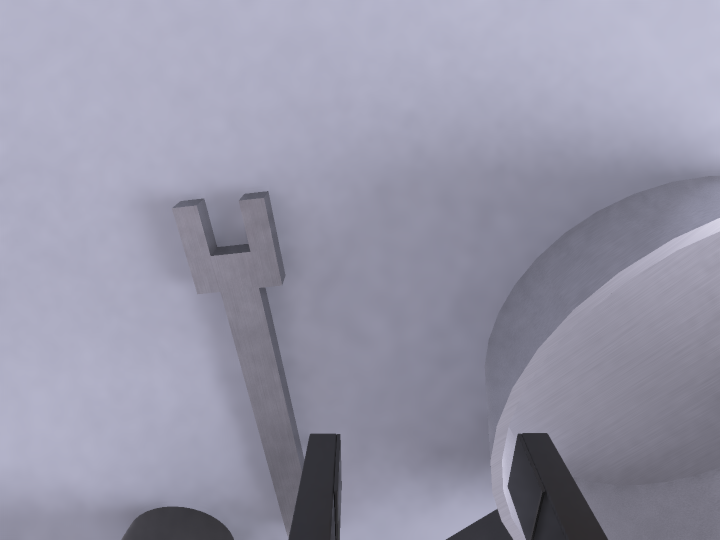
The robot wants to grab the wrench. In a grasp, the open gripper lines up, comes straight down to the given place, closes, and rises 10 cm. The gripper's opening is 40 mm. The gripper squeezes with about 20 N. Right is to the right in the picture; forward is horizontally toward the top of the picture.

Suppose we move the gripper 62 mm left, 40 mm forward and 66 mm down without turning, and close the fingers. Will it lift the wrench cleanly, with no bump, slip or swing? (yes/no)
yes

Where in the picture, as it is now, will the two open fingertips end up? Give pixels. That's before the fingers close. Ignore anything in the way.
(155, 211) and (277, 211)

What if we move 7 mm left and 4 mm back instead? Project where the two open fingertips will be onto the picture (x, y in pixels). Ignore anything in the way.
(310, 473) and (478, 473)

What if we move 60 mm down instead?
(347, 324) and (460, 324)

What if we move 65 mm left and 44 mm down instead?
(143, 351) and (268, 351)

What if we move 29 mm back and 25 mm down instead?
(345, 465) and (474, 465)
